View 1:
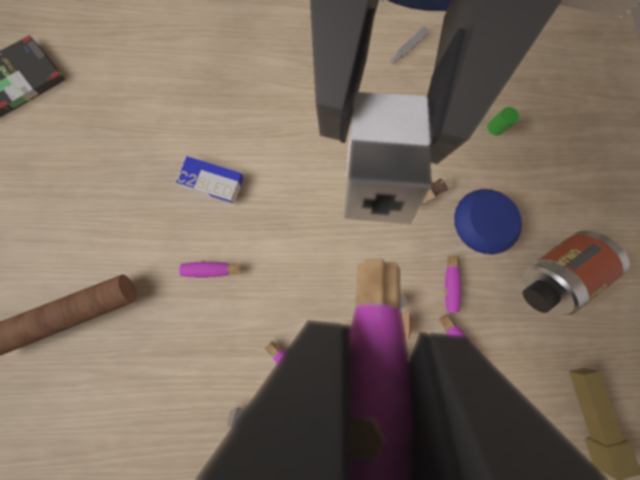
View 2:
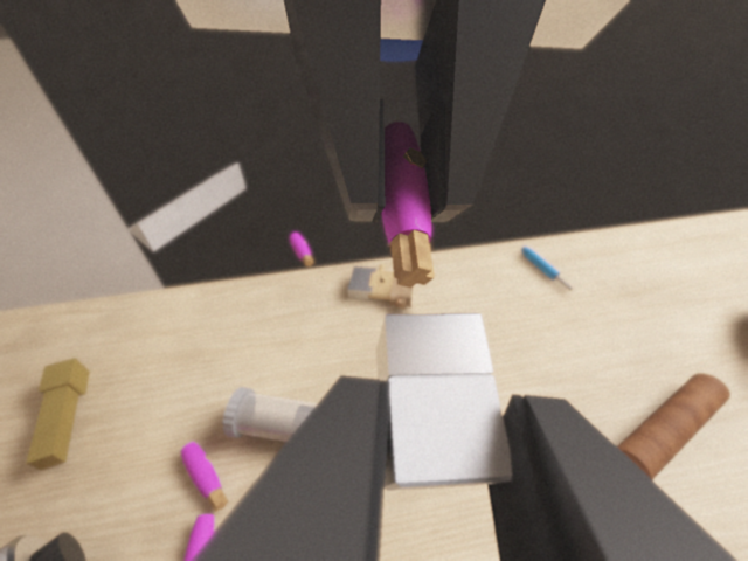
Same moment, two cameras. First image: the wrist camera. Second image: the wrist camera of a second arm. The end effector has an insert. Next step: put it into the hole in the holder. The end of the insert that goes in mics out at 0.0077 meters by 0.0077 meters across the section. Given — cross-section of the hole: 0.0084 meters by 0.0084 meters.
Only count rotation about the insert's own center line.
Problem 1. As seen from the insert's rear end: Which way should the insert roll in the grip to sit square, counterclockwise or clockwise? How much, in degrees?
clockwise, 25.1 degrees
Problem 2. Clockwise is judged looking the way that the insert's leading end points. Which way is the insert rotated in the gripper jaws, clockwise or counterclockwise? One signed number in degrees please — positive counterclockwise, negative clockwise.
+25.1
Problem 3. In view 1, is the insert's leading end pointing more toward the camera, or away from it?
away
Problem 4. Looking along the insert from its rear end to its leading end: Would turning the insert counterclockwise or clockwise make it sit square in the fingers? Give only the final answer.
clockwise
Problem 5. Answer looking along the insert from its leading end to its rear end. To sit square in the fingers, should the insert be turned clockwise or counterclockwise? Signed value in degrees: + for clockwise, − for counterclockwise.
-25.1
